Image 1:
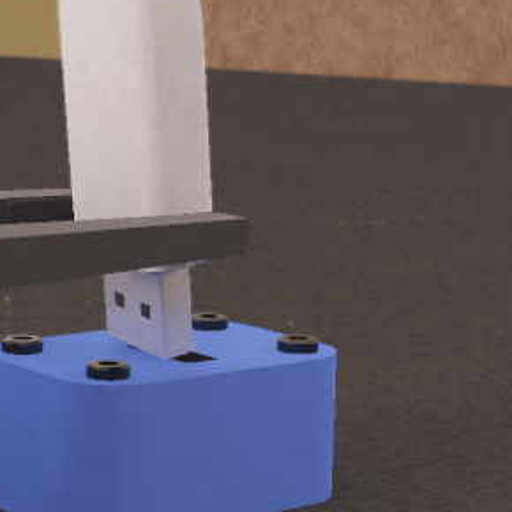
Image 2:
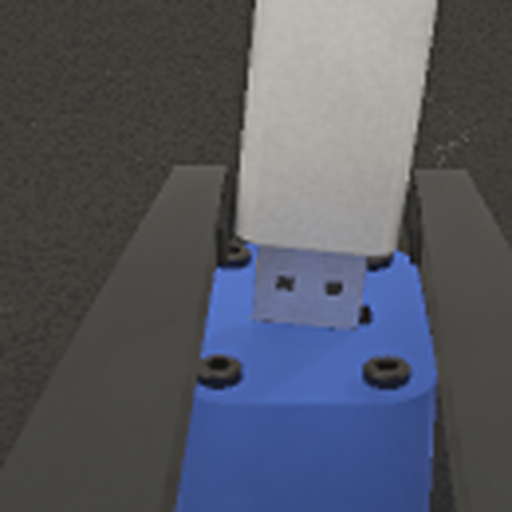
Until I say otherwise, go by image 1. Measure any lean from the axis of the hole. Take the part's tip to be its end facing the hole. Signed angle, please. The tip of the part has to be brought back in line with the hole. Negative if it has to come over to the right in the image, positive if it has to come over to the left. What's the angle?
4°
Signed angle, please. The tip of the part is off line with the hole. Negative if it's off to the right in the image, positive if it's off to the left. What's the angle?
-4°
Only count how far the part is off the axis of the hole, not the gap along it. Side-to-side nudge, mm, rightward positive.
2.7 mm
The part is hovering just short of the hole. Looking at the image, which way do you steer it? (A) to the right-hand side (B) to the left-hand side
A
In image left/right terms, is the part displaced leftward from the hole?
Yes
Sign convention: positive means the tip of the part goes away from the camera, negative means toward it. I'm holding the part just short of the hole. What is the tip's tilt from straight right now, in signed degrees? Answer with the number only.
11
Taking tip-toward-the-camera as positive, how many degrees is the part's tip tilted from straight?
-11 degrees
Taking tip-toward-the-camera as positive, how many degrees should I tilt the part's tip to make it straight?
11 degrees
